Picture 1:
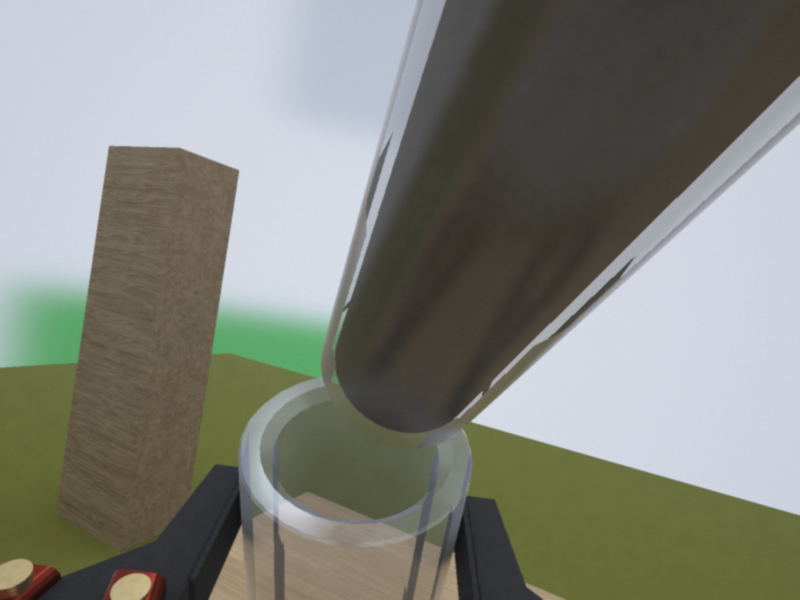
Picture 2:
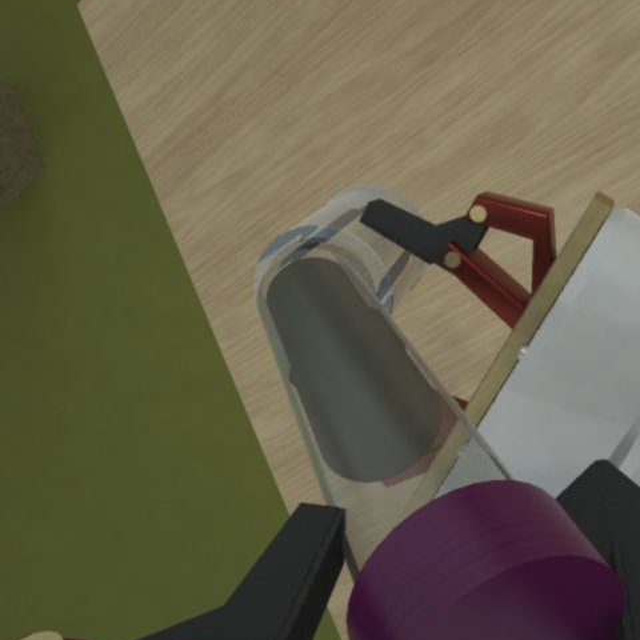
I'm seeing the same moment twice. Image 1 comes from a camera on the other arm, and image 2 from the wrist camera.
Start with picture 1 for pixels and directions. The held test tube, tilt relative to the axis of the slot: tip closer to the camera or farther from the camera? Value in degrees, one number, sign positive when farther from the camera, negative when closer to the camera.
28
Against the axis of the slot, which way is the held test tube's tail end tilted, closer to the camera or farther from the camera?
closer
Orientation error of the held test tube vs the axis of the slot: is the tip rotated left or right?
left
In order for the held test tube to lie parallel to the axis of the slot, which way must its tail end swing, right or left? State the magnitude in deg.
left, 10°
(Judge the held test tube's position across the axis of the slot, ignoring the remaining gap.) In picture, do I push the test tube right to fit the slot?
No
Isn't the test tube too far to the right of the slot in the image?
Yes
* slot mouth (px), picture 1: [358, 441]
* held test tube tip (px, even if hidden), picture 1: [403, 367]
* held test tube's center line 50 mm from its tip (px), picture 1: [574, 85]
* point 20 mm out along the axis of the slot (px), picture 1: [367, 342]
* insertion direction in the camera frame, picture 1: [-0.11, 0.88, 0.46]
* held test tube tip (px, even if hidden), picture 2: [310, 296]
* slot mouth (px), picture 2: [322, 293]
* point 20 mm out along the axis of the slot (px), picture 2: [296, 320]
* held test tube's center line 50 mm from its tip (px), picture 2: [363, 391]
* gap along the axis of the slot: 16.2 mm
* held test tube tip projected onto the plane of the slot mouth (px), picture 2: [331, 276]
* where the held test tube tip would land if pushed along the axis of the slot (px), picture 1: [392, 445]
